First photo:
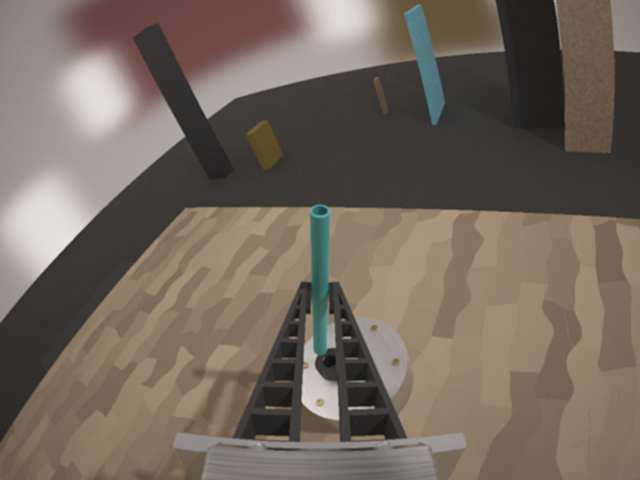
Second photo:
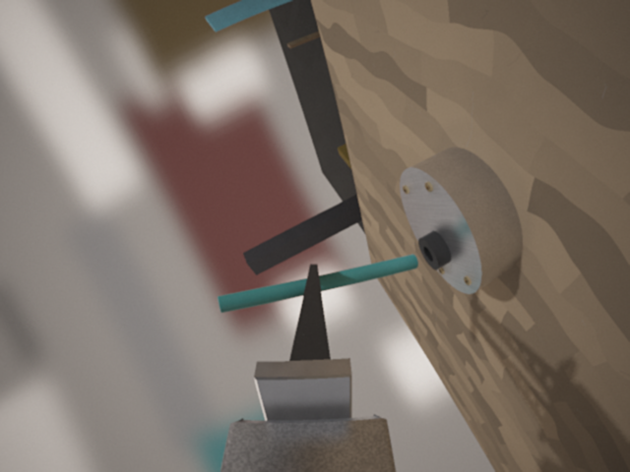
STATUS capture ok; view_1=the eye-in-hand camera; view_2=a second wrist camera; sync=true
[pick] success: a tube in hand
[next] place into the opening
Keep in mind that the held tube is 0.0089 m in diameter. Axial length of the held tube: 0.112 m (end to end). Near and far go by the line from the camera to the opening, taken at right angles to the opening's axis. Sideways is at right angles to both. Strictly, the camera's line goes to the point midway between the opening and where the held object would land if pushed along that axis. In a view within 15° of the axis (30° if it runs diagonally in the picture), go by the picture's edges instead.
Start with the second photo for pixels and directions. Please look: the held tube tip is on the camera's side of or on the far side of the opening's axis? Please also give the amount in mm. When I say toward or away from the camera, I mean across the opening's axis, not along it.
Far side, 7 mm
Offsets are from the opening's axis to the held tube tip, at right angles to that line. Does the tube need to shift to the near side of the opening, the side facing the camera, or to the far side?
near
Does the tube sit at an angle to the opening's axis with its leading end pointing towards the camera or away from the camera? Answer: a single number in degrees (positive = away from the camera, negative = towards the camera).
14.5
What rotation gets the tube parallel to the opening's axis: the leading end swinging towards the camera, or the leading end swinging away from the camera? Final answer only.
Towards
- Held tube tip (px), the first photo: (319, 349)
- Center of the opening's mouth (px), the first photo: (329, 361)
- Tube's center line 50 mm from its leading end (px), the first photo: (319, 302)
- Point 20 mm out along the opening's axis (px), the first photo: (319, 345)
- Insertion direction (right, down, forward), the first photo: [0.34, 0.73, 0.60]
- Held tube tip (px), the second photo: (414, 261)
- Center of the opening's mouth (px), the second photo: (428, 254)
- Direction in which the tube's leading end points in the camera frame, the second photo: [0.95, -0.18, 0.25]
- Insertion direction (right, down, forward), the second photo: [0.89, -0.46, 0.06]
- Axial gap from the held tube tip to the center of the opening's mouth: 8 mm
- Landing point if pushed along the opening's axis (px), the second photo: (424, 255)
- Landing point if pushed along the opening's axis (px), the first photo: (323, 355)
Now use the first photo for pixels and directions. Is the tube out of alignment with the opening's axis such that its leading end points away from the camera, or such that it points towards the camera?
Away
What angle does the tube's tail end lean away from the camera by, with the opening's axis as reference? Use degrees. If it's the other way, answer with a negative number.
-11.4
